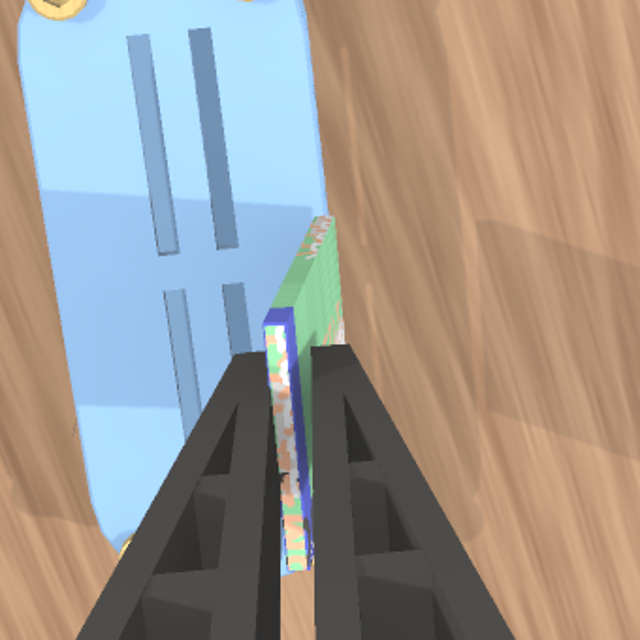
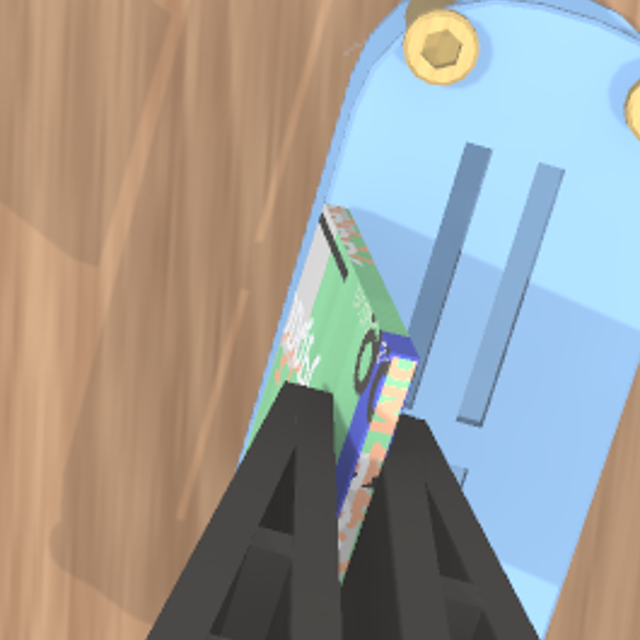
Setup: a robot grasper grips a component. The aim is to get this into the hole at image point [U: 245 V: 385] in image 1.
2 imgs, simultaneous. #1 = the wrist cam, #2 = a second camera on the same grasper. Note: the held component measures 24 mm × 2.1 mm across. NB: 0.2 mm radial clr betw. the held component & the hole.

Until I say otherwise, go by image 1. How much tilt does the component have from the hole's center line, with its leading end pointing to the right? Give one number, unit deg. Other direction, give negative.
+9
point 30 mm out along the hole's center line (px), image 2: (460, 413)
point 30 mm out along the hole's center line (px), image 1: (234, 514)
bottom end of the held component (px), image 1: (333, 320)
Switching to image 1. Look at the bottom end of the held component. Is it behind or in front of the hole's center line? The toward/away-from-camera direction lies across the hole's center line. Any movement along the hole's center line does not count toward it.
in front
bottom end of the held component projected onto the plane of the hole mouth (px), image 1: (333, 312)
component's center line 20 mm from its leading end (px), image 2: (328, 438)
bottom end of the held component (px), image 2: (294, 335)
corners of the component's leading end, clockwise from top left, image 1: (315, 215), (334, 214), (351, 420), (333, 421)
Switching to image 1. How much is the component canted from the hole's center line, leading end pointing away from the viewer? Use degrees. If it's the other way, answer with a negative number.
-1
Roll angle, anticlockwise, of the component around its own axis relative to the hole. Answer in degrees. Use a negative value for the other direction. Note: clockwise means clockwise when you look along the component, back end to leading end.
-1
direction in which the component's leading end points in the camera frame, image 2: [-0.21, -0.31, 0.93]
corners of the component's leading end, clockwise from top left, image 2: (324, 201), (348, 207), (265, 464), (242, 459)
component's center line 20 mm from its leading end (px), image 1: (306, 395)
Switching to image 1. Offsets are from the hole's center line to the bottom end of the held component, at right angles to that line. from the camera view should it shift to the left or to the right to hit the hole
to the left
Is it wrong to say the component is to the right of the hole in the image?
No
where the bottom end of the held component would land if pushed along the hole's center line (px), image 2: (294, 326)
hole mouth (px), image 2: (438, 278)
